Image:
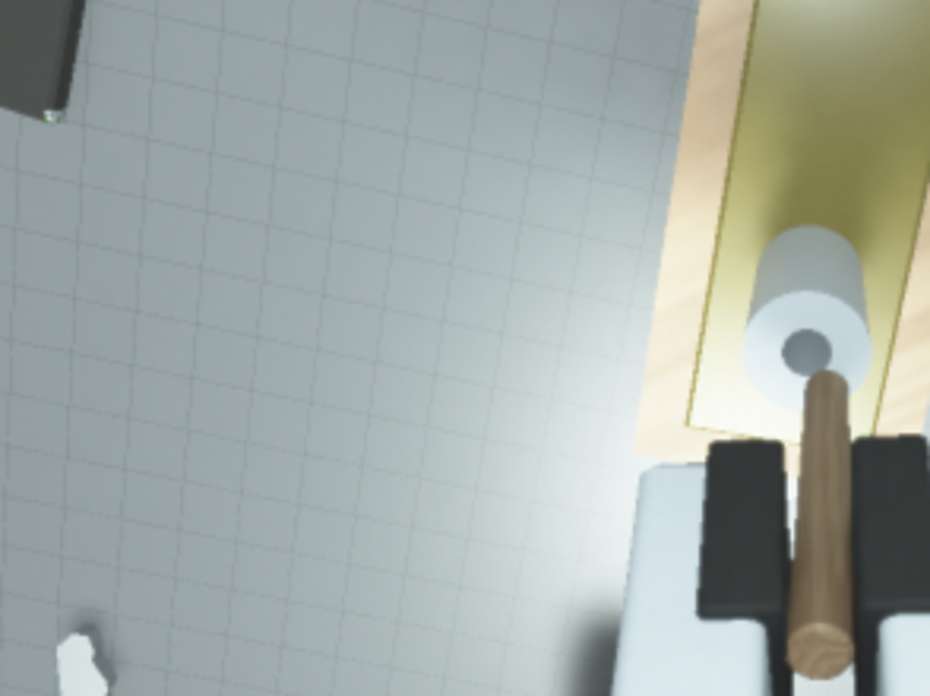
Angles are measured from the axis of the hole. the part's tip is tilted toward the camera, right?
yes
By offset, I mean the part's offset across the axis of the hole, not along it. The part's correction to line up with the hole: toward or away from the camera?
Toward
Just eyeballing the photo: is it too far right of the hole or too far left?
It's too far right.
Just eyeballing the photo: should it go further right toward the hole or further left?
It should go further left.
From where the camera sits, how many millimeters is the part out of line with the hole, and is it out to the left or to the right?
2.4 mm, to the right
